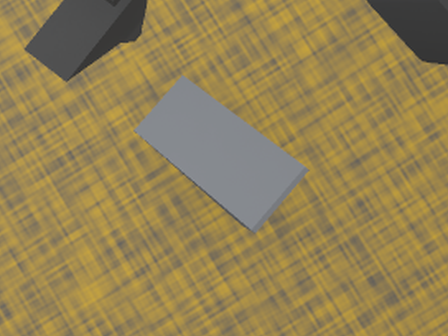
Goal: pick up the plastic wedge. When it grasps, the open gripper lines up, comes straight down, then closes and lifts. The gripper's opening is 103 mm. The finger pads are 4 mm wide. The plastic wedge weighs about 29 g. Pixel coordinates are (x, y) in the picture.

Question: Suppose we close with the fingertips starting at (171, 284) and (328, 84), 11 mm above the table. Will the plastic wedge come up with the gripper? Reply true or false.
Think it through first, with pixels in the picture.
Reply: Way in: clear.
The fingers overlap it by 16 mm from their tips.
Width at the pads: 31 mm
Once gripped, the pads press on it head-on.
Weight: about 29 g
Center of mass: (230, 163), 11 mm horizontally from the middle of where it's gripped
The pads can hold that.
Answer: true
